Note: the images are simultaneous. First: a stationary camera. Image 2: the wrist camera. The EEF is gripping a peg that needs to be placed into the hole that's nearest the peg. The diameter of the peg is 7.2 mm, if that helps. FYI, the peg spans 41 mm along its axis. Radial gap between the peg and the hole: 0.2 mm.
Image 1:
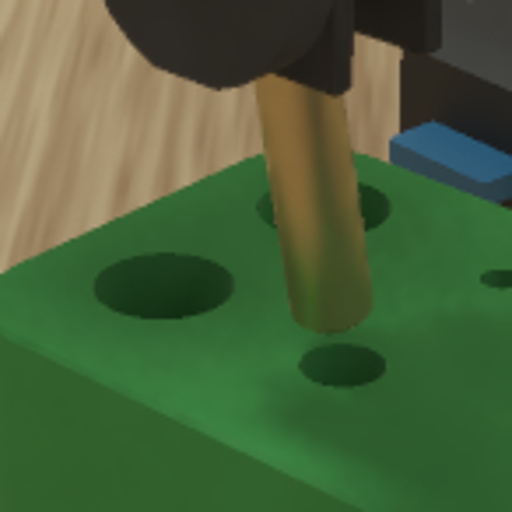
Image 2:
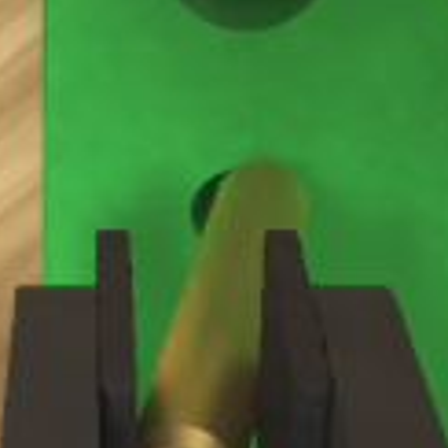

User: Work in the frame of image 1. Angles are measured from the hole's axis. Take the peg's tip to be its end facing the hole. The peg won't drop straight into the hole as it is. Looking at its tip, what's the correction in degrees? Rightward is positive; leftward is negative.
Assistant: -7°

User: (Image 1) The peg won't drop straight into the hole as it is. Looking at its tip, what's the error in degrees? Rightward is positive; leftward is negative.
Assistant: +7°

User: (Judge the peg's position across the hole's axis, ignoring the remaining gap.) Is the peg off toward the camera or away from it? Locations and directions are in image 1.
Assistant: away

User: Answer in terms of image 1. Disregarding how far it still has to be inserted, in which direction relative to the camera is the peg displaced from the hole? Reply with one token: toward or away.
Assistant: away

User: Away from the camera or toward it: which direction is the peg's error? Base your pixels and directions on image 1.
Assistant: Away from the camera.

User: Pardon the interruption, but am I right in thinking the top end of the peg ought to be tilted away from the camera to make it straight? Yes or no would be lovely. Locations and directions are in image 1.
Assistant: Yes

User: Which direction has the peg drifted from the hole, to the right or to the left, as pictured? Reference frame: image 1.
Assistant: It has drifted to the left.

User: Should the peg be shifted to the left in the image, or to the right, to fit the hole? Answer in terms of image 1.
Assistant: It should be shifted to the right.
